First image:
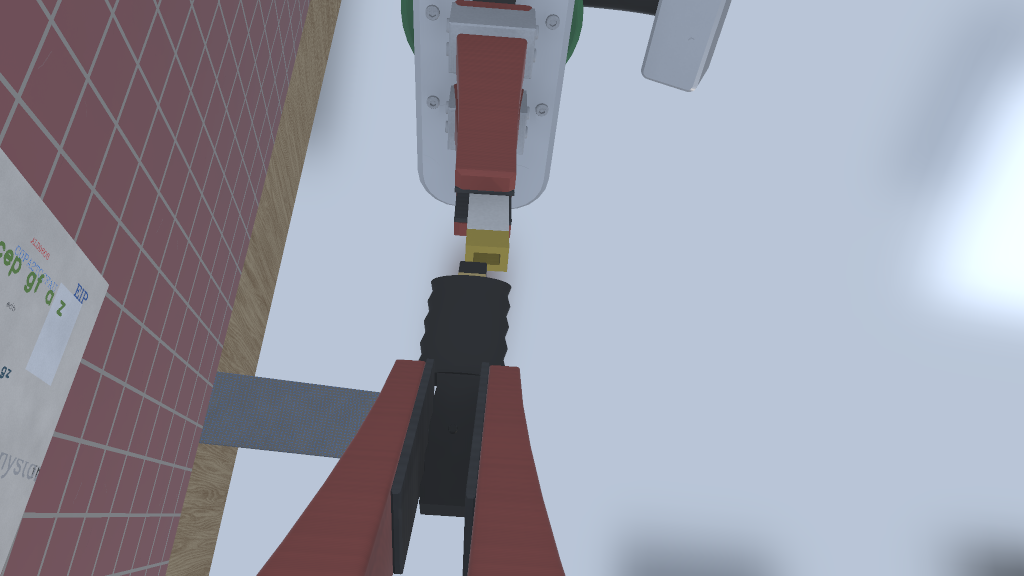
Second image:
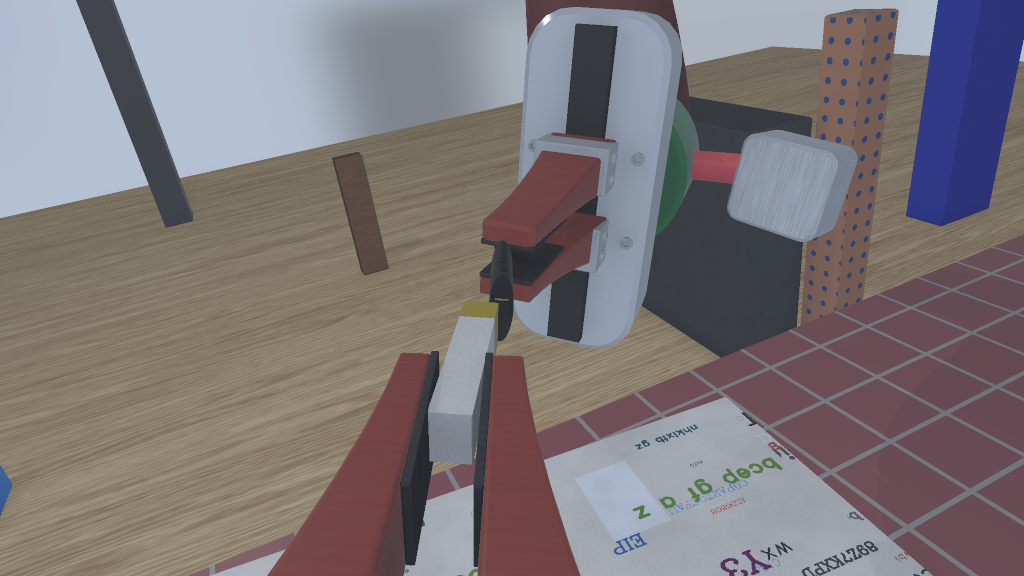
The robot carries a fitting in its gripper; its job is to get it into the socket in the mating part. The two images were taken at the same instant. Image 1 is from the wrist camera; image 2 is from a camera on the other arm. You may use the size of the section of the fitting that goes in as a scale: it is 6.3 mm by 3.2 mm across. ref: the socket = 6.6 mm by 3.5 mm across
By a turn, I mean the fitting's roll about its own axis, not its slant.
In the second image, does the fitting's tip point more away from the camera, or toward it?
toward
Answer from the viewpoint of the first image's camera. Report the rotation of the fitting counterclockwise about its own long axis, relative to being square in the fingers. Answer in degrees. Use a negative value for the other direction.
0
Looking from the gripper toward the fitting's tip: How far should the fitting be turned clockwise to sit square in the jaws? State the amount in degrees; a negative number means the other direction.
0
